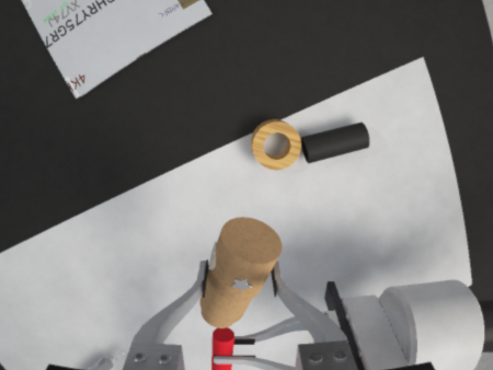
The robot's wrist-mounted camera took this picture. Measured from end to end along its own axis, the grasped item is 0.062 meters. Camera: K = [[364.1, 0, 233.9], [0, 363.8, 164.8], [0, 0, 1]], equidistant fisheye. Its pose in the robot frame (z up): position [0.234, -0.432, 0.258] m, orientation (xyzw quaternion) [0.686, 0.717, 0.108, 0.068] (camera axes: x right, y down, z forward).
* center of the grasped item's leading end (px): (218, 312)
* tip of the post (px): (223, 334)
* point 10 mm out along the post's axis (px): (224, 323)
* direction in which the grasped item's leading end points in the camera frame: [-0.27, 0.80, 0.54]
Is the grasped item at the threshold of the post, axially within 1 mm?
no
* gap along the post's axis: 23.0 mm
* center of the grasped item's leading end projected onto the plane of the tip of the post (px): (217, 339)
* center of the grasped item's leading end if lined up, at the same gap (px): (225, 307)
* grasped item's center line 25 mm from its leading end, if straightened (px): (220, 278)
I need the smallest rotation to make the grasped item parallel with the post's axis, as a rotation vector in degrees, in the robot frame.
[1, -14, 12]
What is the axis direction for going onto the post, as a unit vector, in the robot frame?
[1.00, 0.00, -0.09]
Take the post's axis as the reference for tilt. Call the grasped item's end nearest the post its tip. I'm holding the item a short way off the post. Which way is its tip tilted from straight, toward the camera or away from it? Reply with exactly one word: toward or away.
away
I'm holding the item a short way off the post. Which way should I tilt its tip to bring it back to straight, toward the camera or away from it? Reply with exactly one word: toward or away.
toward
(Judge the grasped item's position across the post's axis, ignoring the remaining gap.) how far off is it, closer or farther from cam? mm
closer, 4.8 mm
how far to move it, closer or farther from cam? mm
farther, 4.8 mm
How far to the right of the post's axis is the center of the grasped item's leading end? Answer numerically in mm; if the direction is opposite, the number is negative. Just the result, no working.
-3.3
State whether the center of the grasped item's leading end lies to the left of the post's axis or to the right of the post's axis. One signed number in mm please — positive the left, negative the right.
3.3
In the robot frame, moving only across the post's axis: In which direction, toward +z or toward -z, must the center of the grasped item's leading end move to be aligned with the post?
-z
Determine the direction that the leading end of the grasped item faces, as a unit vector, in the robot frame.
[0.92, -0.20, -0.33]
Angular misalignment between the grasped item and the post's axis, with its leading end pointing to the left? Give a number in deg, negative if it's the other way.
12
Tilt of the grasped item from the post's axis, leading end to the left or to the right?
left
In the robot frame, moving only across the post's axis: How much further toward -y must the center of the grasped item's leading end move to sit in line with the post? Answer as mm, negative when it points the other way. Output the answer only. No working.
-3.5
